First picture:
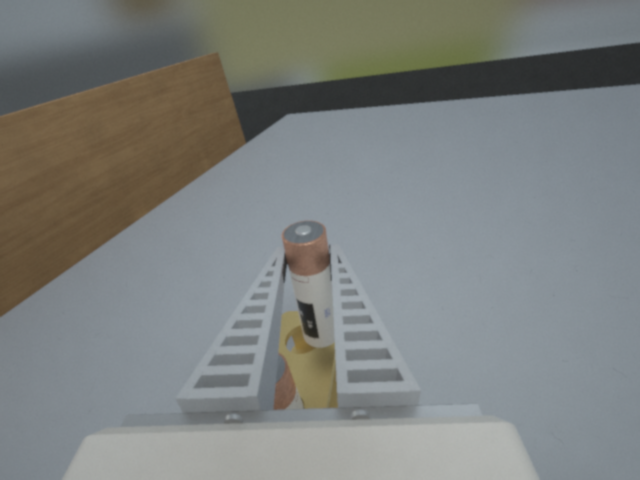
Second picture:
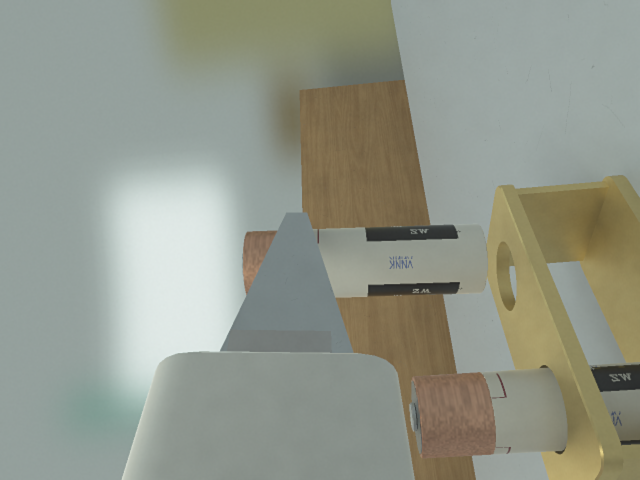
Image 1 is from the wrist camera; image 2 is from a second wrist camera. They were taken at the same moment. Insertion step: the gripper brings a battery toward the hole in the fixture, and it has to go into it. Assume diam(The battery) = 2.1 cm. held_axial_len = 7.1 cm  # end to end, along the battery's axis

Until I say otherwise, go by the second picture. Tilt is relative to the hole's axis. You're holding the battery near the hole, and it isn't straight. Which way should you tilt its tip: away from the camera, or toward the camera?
toward

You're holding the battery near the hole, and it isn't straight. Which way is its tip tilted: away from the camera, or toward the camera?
away

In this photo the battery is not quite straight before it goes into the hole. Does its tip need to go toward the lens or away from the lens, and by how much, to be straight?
Toward the lens, 2°

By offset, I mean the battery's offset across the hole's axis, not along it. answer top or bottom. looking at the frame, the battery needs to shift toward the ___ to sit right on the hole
bottom

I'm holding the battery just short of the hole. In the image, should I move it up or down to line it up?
down

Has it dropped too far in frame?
No

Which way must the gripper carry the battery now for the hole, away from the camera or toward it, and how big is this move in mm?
Away from the camera, 14.2 mm.

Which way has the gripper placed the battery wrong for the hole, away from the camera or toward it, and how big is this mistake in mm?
Toward the camera, 14.2 mm.

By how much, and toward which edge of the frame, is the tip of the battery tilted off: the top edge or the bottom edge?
3° toward the bottom edge

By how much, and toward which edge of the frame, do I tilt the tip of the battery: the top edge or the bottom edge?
3° toward the top edge
